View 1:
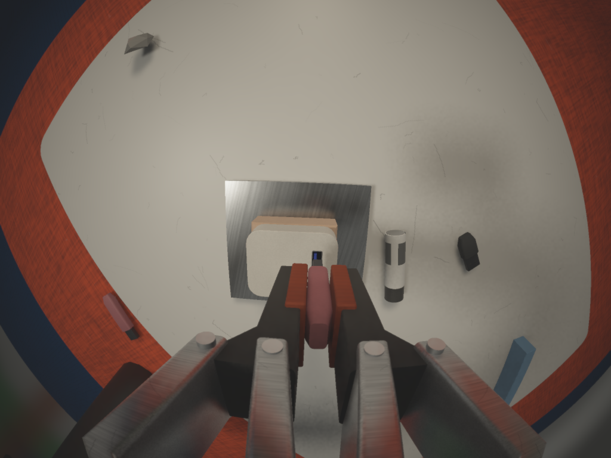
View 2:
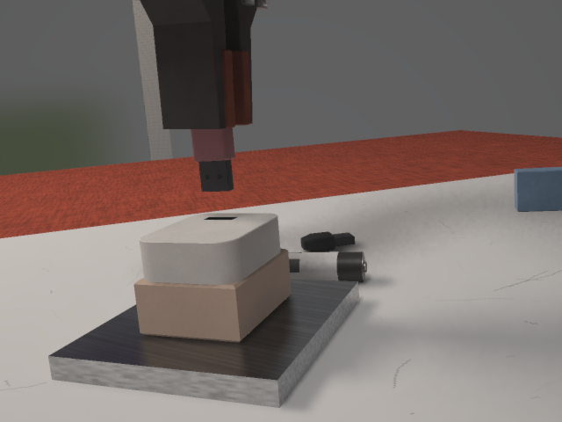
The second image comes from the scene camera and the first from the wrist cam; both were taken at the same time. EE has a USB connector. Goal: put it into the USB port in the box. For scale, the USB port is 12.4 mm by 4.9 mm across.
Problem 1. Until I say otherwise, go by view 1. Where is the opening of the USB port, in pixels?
(316, 262)

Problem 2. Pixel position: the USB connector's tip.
(317, 270)

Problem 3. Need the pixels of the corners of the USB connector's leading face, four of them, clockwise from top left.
(312, 259), (322, 259), (320, 282), (311, 281)

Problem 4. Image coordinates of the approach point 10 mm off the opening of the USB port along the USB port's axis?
(316, 270)

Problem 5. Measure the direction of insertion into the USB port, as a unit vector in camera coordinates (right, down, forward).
[0.03, -0.25, 0.97]

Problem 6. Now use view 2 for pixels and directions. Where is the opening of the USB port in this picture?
(220, 218)

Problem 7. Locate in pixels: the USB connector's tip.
(217, 190)

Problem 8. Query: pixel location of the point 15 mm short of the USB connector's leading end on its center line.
(213, 152)

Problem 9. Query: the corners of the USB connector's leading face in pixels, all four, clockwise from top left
(201, 191), (206, 189), (234, 189), (229, 191)

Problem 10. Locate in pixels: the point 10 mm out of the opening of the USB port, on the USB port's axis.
(218, 193)

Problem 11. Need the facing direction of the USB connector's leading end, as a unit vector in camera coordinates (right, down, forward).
[0.08, 0.98, 0.19]

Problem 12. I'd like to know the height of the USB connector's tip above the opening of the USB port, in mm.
11.0

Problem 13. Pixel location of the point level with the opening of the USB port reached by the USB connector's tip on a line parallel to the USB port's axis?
(220, 218)

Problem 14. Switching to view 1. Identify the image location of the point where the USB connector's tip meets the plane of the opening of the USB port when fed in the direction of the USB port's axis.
(316, 262)
